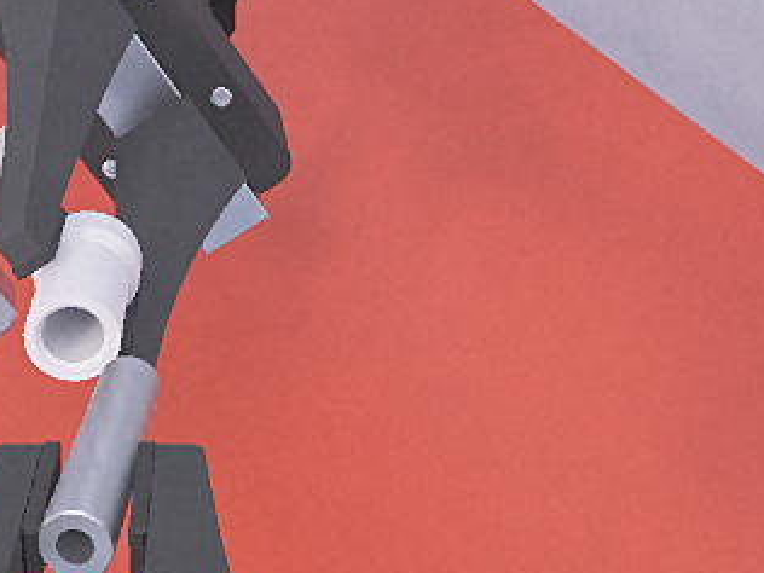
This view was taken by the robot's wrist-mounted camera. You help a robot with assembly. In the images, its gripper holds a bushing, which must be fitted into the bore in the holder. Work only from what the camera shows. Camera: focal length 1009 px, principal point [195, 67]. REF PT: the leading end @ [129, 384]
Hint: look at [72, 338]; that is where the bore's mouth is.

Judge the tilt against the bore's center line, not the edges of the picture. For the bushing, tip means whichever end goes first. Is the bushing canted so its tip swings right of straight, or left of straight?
Right
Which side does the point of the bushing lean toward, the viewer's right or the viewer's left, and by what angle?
The viewer's right, 6.9°
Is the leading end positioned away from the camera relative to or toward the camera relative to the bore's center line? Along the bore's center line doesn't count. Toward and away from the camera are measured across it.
away
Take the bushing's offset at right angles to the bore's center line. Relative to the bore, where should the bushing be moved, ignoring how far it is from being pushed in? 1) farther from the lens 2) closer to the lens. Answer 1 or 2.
2
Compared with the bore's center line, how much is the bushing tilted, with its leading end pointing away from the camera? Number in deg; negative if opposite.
2.1
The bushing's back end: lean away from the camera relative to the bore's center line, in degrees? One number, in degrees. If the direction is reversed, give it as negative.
-2.1
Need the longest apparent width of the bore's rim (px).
64 px
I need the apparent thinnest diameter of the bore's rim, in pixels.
55 px
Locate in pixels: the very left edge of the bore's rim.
[40, 333]
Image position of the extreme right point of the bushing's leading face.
[160, 391]
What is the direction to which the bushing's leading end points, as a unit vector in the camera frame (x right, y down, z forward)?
[0.12, -0.23, 0.97]
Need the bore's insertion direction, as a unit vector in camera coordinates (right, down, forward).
[0.00, -0.29, 0.96]
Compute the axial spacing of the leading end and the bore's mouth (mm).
4.8 mm
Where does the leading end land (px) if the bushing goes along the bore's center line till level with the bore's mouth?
[132, 363]
